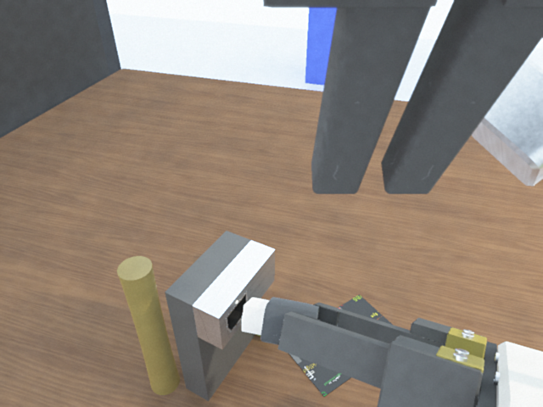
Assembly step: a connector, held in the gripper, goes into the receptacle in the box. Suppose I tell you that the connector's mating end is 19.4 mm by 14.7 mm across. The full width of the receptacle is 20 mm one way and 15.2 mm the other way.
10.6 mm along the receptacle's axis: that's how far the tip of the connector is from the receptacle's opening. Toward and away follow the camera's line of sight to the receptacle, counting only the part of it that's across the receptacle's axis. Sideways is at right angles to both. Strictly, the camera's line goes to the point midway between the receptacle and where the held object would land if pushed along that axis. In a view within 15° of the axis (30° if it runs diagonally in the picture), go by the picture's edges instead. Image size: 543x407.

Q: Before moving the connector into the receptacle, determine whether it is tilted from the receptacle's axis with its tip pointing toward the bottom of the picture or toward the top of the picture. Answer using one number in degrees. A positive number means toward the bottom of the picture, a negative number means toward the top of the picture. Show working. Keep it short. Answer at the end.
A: Tip at [246, 314]
20 mm back along its center line: [282, 321]
If it were straight, that would be at [278, 329]
The difference has a component of 8.8 px toward the top of the picture
At about 1.93 px/mm, that's 8.8 / 1.93 = 4.6 mm
Its back end leans asin(4.6 / 20) = 13° that way, so its tip points toward the bottom of the picture
Final answer: 13
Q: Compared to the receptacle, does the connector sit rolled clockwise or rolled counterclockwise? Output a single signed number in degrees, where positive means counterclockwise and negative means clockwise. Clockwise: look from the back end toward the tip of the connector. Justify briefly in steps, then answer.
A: Across its tip, its midline runs from [244, 327] to [248, 301]
Matched to the receptacle, that would run from [246, 322] to [245, 305]
So it's rolled about 37° clockwise
Final answer: -37
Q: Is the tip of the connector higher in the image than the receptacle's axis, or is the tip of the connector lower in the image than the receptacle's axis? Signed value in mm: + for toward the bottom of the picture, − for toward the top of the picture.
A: -1.8
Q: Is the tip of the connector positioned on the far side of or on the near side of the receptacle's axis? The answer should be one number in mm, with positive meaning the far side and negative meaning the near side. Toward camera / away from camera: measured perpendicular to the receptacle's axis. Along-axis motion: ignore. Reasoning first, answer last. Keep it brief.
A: Tip at [246, 314], receptacle at [237, 313]
Gap along the axis ≈ 10.6 mm
Pushed straight in, it lands at [230, 306]
Its miss has a component of 9.5 px to the near side
Scale that way ≈ 0.67 px/mm
Offset = 9.5 / 0.67 = 14.2 mm
Final answer: -14.2
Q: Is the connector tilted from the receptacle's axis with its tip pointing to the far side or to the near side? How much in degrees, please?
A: near side, 9°
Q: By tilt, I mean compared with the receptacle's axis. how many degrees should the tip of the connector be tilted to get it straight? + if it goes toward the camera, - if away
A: -9°
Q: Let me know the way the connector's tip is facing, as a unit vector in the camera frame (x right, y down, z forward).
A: [-0.97, -0.14, 0.18]
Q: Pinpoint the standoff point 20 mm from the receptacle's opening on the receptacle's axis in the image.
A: [266, 327]
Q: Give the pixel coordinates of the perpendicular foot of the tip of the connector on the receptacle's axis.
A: [252, 321]
